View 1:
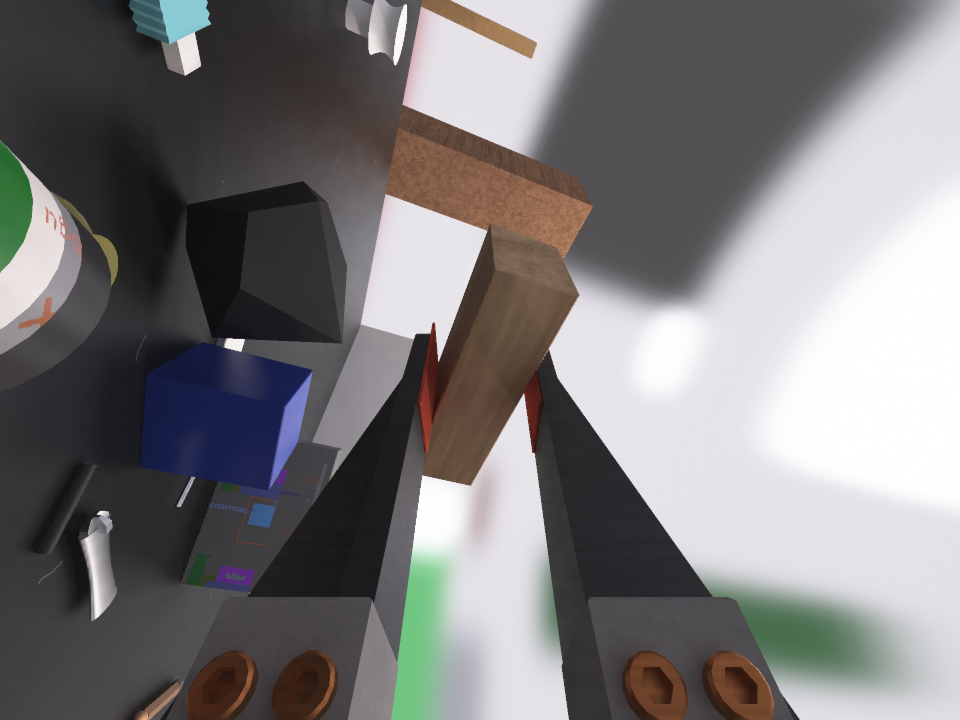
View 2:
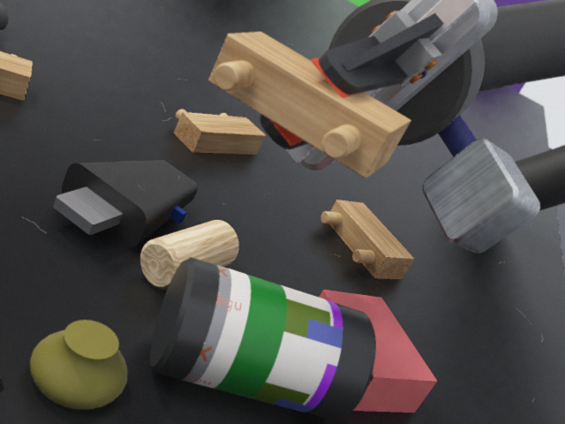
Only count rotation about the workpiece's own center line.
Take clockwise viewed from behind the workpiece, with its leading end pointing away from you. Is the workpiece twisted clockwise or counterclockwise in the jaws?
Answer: Clockwise
